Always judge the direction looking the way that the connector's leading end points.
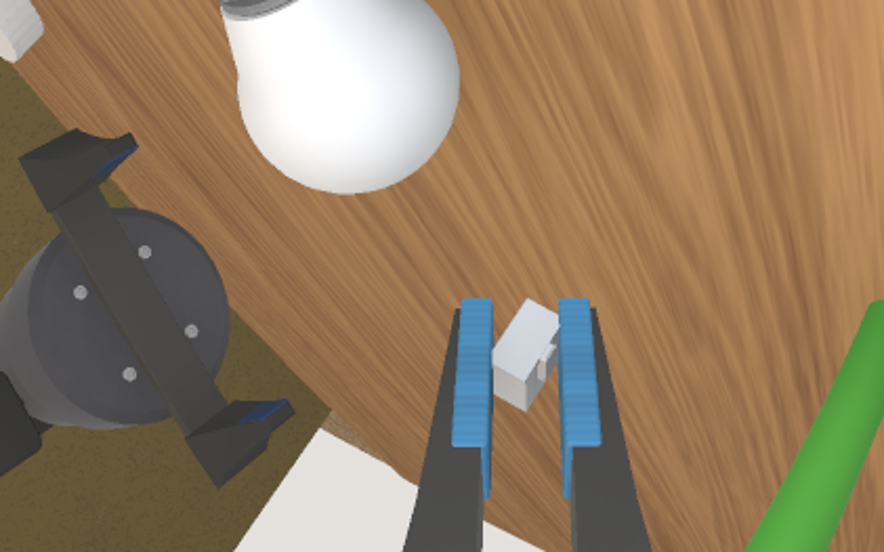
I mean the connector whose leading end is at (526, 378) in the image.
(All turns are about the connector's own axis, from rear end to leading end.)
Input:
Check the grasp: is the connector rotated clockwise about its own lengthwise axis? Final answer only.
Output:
yes
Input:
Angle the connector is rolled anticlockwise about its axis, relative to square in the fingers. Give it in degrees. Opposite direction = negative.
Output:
-31
